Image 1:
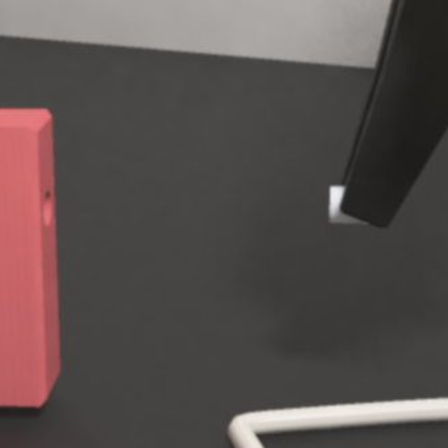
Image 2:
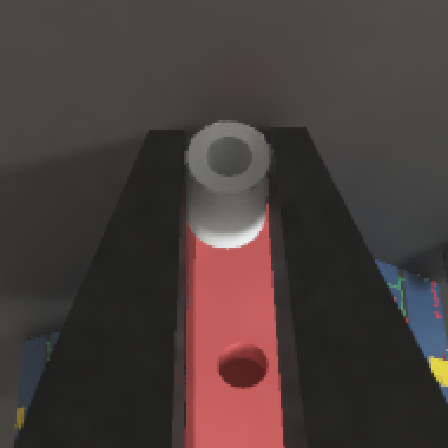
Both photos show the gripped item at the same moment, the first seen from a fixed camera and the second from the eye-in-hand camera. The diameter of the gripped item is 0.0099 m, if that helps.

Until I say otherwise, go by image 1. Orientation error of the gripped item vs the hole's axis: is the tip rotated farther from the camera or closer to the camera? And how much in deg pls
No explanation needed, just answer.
farther, 1 degree
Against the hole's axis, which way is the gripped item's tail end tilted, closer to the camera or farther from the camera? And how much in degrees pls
closer, 1 degree
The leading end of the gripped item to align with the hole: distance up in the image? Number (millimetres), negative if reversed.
-2.6
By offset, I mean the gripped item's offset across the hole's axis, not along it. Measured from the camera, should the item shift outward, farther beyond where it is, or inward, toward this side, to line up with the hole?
Inward
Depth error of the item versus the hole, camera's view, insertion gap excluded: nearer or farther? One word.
farther
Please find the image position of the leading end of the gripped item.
(330, 204)
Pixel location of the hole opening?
(47, 208)
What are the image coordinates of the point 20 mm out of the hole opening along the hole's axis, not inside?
(118, 210)
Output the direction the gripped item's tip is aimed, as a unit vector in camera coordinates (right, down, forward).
[-0.99, -0.02, 0.12]
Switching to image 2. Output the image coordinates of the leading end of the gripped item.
(225, 213)
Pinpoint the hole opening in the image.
(242, 365)
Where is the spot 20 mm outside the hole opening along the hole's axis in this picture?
(245, 336)
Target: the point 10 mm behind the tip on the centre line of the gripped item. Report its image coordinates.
(227, 176)
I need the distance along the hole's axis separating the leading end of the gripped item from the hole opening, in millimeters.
78.3 mm
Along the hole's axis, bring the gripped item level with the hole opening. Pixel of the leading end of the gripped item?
(223, 372)
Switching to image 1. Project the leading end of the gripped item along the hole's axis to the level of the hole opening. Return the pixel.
(50, 199)
